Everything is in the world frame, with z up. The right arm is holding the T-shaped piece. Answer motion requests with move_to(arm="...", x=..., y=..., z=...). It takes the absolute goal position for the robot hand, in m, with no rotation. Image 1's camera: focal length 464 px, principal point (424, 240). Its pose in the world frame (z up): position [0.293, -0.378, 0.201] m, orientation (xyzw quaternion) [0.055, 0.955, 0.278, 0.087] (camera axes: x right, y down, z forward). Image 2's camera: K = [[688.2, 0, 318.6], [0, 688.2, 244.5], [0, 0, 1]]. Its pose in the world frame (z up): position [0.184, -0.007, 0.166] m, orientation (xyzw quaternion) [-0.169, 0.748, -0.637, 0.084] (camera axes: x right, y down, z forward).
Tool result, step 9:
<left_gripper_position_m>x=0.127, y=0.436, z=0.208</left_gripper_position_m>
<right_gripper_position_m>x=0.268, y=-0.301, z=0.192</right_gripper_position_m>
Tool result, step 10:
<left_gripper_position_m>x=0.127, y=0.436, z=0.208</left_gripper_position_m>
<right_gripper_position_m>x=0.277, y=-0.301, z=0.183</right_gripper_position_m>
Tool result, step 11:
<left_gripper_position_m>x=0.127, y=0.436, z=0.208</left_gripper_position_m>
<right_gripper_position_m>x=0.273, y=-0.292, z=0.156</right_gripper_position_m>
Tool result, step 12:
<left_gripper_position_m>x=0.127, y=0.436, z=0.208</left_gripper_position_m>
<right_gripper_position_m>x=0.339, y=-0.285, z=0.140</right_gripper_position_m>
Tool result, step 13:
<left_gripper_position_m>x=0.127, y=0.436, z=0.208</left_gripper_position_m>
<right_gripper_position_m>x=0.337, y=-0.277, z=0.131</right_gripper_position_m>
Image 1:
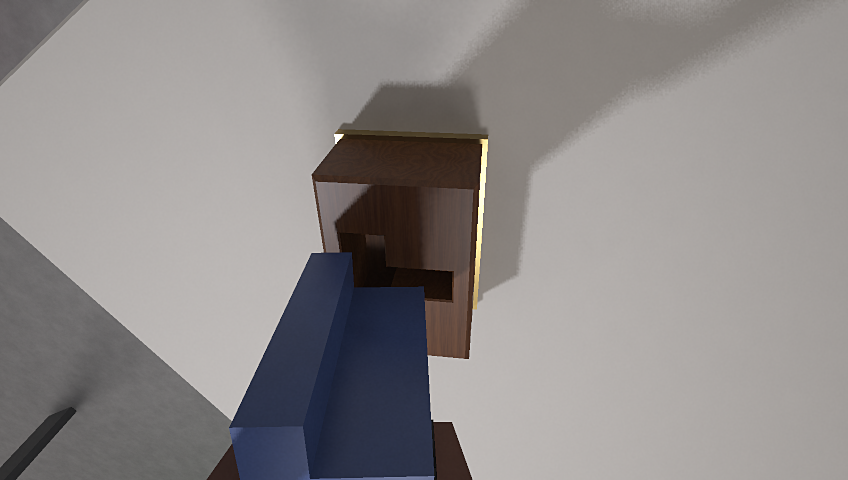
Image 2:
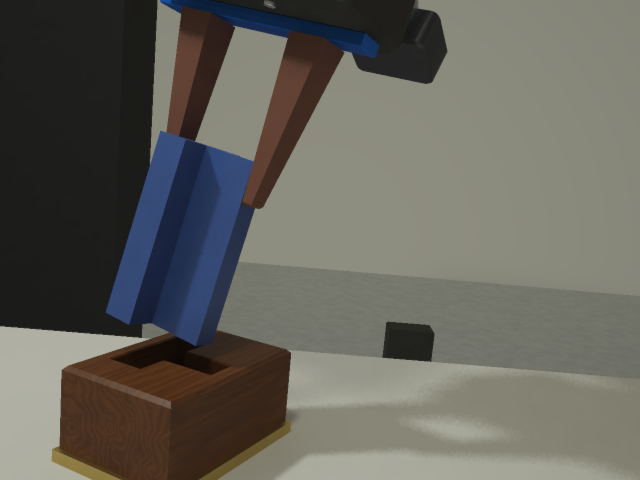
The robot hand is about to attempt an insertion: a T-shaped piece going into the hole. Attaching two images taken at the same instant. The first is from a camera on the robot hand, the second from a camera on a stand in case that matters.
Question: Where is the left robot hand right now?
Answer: x=0.127, y=0.436, z=0.208
